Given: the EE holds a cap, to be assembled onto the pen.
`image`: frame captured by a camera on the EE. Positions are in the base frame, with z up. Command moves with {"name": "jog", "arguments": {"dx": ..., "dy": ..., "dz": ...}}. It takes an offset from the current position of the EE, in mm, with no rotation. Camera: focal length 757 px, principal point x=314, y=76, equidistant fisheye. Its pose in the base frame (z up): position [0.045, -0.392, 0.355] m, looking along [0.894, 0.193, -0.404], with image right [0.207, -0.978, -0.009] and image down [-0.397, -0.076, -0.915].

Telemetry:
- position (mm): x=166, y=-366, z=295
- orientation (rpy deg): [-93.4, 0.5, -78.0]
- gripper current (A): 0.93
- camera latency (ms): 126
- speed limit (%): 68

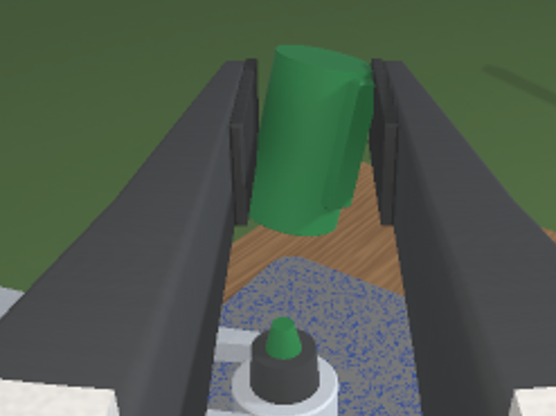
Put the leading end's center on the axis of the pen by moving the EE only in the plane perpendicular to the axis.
{"name": "jog", "arguments": {"dx": -3, "dy": 1, "dz": 0}}
